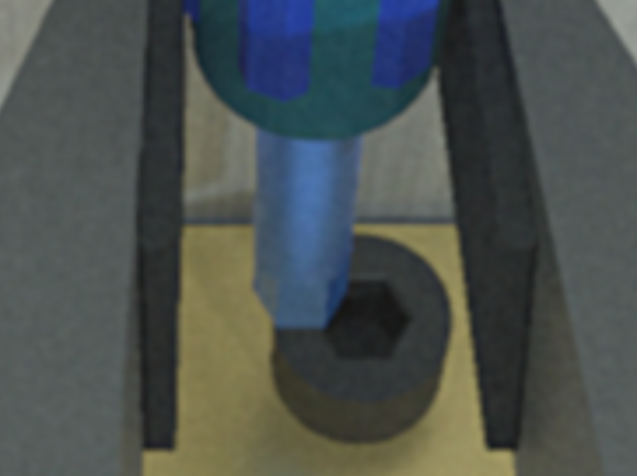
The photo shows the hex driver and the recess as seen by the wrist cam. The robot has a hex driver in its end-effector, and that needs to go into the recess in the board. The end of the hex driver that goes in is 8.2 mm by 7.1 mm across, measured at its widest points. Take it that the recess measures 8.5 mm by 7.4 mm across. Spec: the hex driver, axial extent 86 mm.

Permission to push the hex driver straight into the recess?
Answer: Not yet. Move the hex driver 5.8 mm right and 1.3 mm farther from the camera. Then slide it straight in.
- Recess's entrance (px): [362, 315]
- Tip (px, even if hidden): [299, 291]
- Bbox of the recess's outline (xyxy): [318, 278, 407, 354]
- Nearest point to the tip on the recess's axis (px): [366, 285]
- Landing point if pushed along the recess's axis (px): [297, 322]
